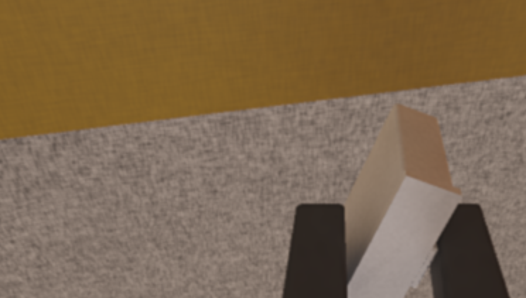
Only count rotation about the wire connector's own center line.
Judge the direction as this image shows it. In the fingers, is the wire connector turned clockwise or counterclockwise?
Clockwise
